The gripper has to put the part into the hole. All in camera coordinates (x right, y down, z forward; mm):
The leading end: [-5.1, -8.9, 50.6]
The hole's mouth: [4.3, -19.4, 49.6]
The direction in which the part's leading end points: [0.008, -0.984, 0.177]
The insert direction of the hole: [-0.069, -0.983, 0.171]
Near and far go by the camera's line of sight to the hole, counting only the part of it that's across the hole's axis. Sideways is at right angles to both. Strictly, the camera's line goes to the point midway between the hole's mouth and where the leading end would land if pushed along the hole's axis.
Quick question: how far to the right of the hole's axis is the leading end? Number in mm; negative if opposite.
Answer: -10.2

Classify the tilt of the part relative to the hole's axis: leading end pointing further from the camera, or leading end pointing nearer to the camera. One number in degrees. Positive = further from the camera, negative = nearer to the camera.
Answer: 0

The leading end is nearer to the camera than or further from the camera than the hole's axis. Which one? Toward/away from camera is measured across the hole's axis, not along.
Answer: further

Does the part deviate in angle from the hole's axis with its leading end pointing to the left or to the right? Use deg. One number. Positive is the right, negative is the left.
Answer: +4
